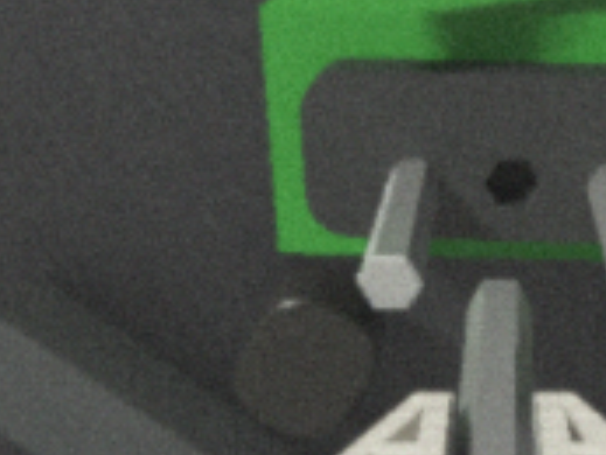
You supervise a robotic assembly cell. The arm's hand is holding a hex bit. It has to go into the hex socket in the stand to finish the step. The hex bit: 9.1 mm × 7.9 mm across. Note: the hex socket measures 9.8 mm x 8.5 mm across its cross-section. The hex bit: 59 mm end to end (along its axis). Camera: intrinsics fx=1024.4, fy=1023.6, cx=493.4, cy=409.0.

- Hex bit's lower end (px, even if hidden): [500, 303]
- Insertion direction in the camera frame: [0.00, -0.49, 0.87]
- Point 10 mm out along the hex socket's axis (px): [514, 202]
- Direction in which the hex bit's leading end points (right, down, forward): [0.02, -0.49, 0.87]
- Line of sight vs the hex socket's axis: 17 degrees
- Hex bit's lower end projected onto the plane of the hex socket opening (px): [499, 216]

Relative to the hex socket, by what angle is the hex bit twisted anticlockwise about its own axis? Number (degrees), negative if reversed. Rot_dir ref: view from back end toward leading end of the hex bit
+1

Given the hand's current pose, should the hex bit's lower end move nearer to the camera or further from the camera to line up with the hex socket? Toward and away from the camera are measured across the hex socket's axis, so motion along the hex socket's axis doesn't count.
Nearer

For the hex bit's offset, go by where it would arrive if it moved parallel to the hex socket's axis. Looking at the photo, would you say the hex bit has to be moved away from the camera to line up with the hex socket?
No

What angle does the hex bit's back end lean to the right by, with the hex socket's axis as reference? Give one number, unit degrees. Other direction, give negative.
-1

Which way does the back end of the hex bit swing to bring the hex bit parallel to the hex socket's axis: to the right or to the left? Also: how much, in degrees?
1 degree right
